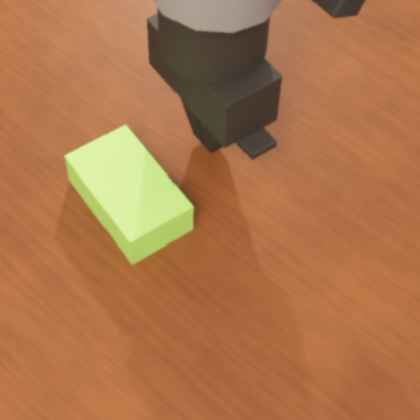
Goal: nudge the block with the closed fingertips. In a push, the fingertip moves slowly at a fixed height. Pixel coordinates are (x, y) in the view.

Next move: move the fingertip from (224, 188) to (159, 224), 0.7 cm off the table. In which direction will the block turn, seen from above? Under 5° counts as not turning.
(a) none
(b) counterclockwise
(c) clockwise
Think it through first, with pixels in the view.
In the view, it goes mostly left.
The center of mass is at (128, 192). Projected to the push's height, it's at (129, 197).
The push's line passes below the center of mass.
Pushing left, below the center of mass, turns it clockwise.
Answer: c
